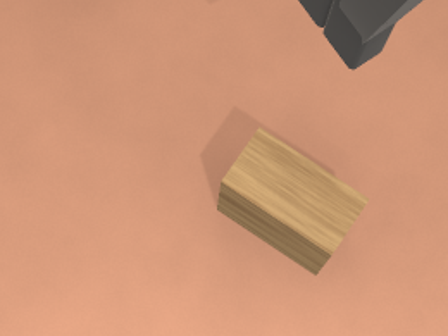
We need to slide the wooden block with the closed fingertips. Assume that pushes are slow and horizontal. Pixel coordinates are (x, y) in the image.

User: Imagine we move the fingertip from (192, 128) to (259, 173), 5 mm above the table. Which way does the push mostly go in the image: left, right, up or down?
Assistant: right

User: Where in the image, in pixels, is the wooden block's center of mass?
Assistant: (289, 204)

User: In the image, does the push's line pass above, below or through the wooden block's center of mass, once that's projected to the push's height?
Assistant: Above it

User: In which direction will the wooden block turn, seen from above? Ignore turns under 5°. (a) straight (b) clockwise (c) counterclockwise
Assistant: b
